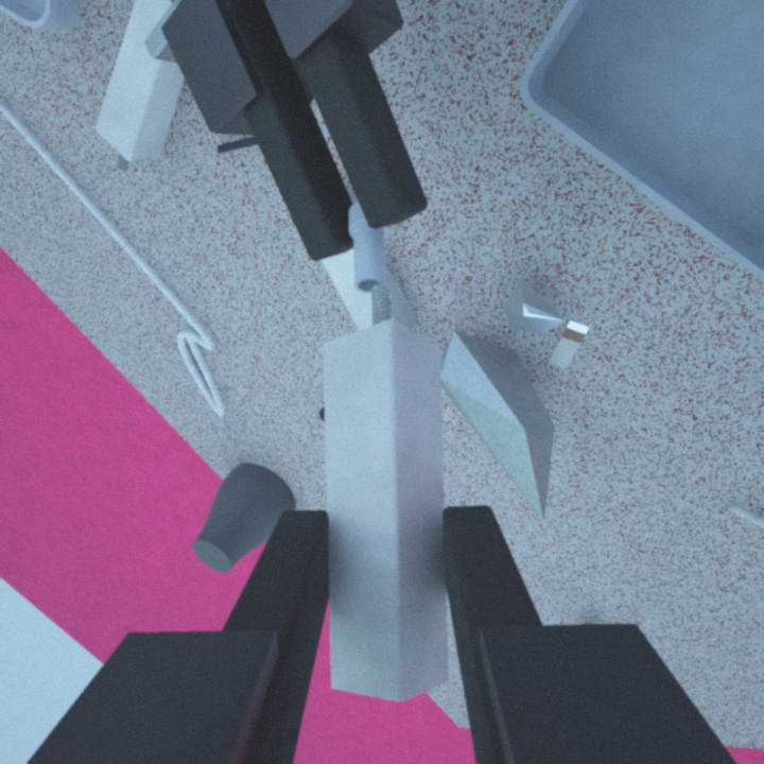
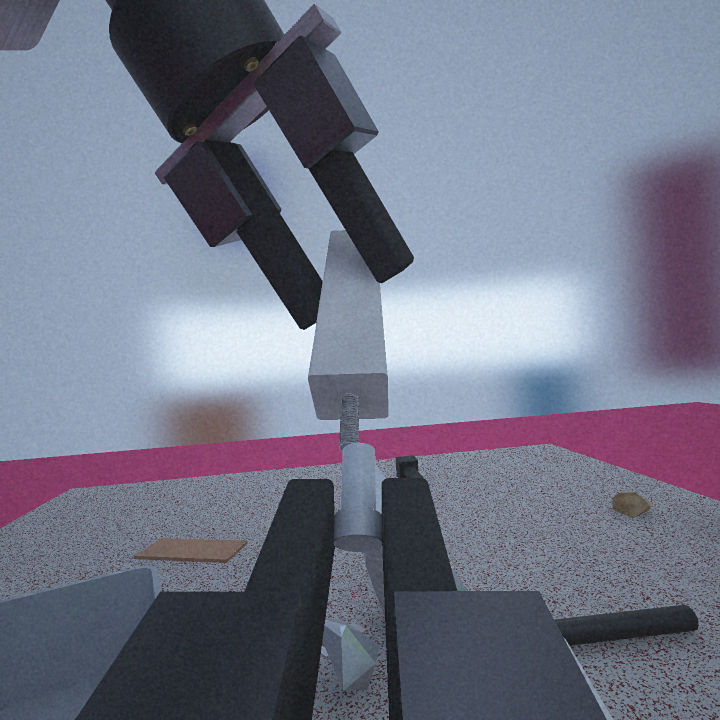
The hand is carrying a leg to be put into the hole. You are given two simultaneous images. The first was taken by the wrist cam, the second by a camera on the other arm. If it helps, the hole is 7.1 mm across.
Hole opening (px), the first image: (370, 285)
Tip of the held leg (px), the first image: (381, 289)
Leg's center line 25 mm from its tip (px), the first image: (383, 368)
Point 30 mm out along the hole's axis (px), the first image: (371, 379)
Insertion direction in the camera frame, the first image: [-0.02, -0.94, 0.34]
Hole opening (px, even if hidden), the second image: (358, 451)
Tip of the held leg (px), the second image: (348, 447)
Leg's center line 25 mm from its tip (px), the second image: (350, 382)
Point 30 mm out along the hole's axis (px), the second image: (359, 372)
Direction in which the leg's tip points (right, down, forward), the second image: [-0.01, 0.75, -0.66]
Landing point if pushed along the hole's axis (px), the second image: (348, 453)
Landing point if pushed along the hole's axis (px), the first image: (381, 284)
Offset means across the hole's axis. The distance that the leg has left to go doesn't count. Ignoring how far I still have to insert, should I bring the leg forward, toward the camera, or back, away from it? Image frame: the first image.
I should bring it back.
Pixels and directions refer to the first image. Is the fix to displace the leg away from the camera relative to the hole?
Yes
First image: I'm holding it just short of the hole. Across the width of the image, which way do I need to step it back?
To the left.
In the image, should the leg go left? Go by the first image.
Yes
